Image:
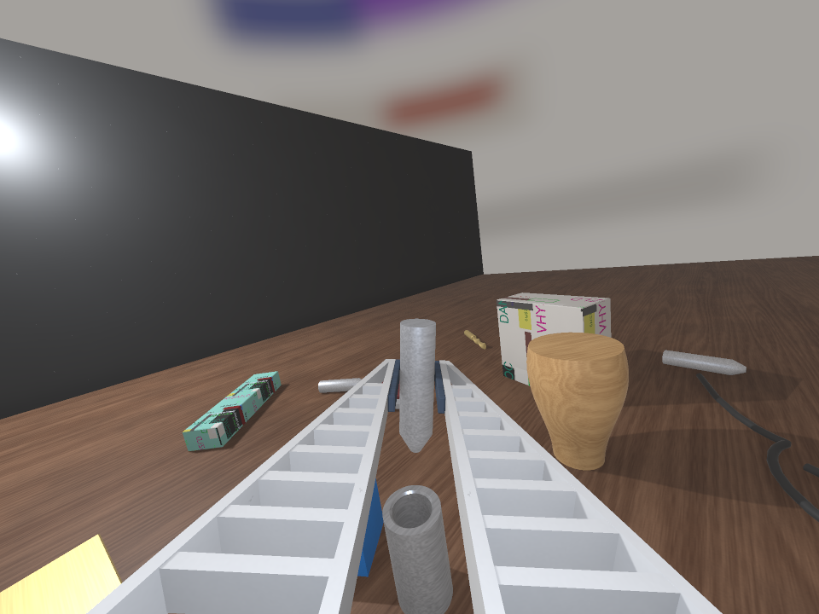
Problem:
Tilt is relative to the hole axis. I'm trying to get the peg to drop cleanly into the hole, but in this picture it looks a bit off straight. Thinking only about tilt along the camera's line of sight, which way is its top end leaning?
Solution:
Toward the camera
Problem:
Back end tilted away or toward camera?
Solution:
toward
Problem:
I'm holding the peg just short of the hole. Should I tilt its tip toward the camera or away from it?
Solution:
Toward the camera.
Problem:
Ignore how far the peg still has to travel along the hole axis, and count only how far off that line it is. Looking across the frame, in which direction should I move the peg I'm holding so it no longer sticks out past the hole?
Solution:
To the left.
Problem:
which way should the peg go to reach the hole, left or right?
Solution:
left
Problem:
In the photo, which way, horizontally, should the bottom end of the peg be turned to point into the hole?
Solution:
Right
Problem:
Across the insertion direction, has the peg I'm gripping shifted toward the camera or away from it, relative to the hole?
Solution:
It has shifted away from the camera.
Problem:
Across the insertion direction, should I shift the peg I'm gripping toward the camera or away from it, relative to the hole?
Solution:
I should shift it toward the camera.
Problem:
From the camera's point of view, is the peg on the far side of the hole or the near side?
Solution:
The far side
